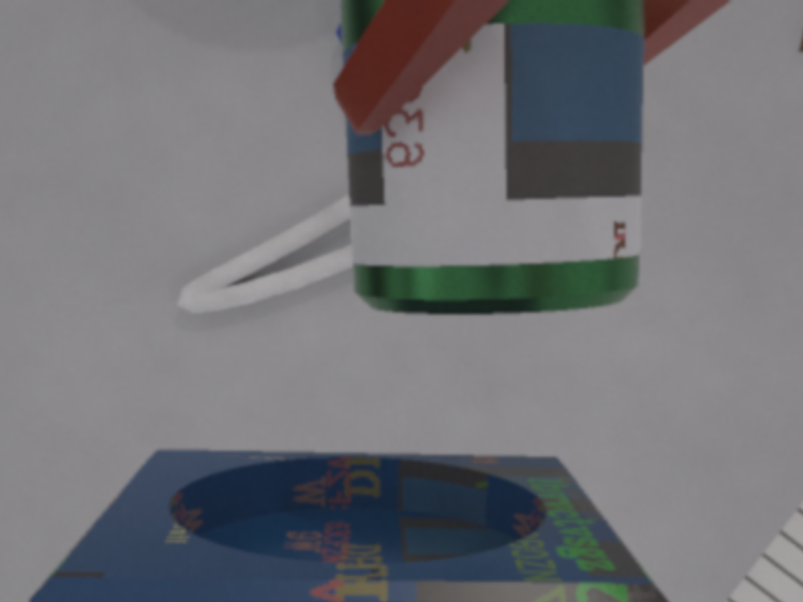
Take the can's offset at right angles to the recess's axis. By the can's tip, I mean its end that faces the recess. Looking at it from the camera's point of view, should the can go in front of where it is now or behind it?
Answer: front
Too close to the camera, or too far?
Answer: Too far.
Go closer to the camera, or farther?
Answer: Closer.
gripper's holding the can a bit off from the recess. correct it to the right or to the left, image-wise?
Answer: to the left
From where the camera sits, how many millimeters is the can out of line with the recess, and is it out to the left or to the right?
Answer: 17 mm, to the right
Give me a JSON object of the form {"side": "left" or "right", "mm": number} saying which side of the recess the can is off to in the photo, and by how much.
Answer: {"side": "right", "mm": 17}
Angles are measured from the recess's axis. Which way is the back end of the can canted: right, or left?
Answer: It's canted left.
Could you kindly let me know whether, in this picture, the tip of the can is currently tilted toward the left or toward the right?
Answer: The tip is tilted toward the right.
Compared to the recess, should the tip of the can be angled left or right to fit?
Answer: Left.
